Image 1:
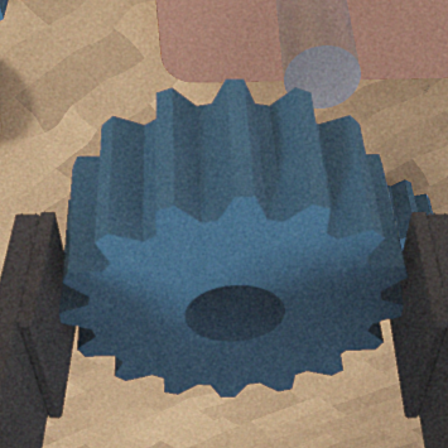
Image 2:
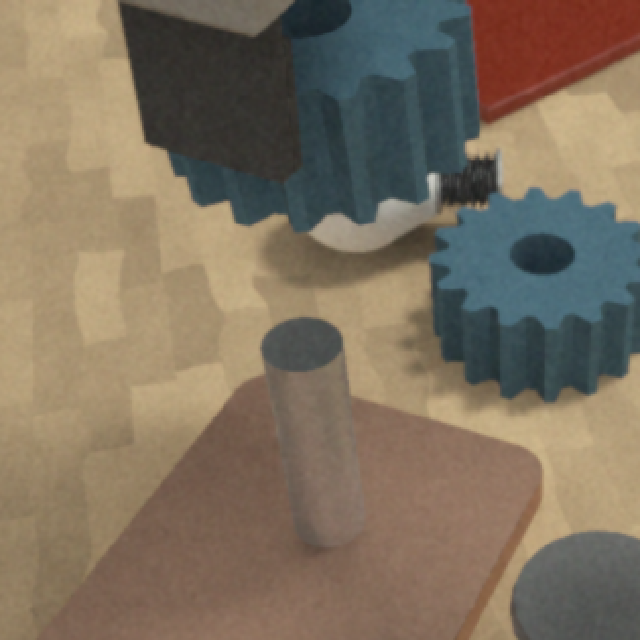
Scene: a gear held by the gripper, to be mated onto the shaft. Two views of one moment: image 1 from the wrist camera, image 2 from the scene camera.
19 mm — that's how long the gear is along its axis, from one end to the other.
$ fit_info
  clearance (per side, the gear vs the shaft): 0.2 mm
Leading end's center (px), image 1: (227, 203)
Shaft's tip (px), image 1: (322, 78)
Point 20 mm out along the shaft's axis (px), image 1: (335, 165)
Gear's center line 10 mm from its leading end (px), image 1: (231, 259)
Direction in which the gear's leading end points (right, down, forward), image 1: [-0.06, -0.81, 0.58]
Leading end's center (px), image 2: (326, 135)
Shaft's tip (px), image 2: (301, 344)
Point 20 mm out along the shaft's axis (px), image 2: (284, 235)
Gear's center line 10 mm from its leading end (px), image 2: (314, 72)
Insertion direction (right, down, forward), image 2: [0.00, 0.67, 0.74]
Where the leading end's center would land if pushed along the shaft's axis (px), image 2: (344, 280)
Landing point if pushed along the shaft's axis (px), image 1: (224, 85)
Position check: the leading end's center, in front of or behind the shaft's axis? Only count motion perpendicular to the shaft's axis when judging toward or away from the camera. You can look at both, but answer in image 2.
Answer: Behind
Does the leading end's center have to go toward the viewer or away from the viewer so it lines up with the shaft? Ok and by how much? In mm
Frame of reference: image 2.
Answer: 13.6 mm toward
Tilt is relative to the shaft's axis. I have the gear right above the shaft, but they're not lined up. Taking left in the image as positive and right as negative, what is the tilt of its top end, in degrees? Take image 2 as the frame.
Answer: 3.0°
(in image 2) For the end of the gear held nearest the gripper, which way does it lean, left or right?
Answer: left
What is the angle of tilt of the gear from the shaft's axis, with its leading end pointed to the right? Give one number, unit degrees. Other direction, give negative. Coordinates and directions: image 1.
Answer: -1.5
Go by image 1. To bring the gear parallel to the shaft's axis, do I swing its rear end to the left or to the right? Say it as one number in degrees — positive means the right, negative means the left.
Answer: -1.5
